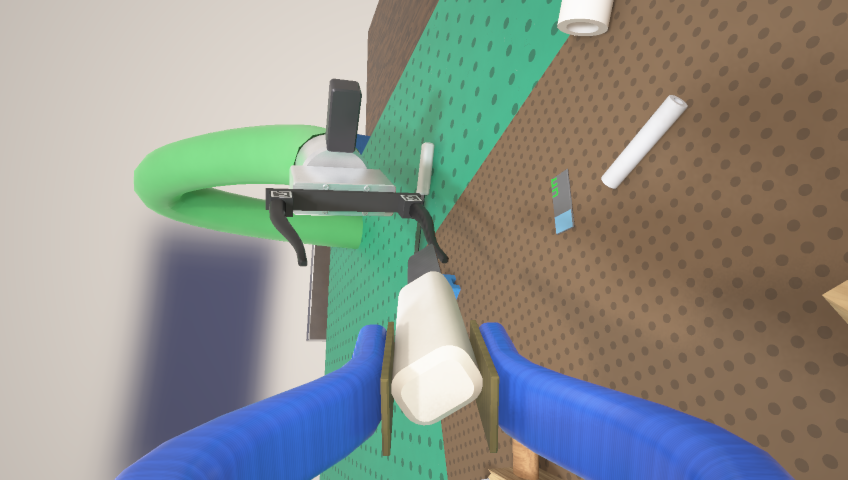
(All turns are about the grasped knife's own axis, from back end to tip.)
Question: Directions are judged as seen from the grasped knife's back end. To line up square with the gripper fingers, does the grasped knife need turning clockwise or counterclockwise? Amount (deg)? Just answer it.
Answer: Clockwise, 32°
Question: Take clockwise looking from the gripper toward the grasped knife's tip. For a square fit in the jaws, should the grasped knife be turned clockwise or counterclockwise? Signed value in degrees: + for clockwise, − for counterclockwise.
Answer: +32
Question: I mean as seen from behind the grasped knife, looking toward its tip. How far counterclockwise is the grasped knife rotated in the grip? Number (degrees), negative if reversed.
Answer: +32
